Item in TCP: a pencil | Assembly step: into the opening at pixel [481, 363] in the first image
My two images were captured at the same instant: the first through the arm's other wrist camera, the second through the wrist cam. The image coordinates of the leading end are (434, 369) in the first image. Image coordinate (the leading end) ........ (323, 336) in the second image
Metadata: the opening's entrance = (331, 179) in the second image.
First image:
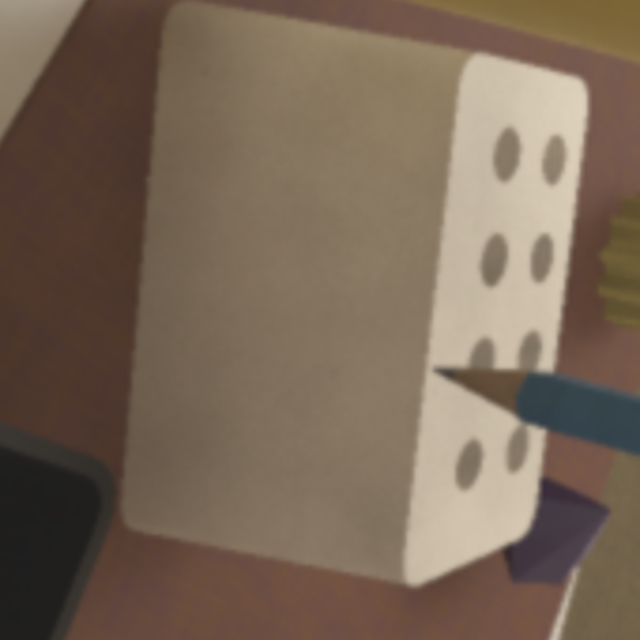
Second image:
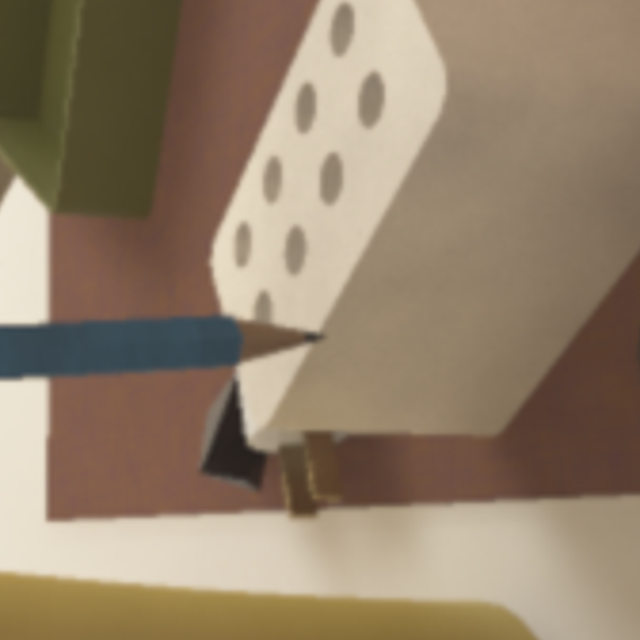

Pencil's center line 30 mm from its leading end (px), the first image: (632, 423)
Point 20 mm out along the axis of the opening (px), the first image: (605, 387)
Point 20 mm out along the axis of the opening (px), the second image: (209, 170)
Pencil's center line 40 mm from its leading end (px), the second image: (63, 349)
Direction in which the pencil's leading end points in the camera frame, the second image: [0.94, -0.03, 0.34]
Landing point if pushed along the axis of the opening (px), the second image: (373, 338)
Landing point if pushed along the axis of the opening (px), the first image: (379, 358)
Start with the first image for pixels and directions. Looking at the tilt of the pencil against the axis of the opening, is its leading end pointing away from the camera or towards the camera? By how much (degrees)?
Away, 8 deg
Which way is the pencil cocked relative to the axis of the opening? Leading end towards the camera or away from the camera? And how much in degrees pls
Away, 8 deg
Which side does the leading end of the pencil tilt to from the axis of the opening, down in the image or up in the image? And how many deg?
Up, 4 deg
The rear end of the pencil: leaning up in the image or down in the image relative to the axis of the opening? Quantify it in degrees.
Down, 4 deg
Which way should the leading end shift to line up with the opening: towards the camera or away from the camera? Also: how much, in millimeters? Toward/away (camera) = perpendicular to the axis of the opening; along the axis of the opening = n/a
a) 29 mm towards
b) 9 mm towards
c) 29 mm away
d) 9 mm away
c
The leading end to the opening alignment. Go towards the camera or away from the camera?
Away
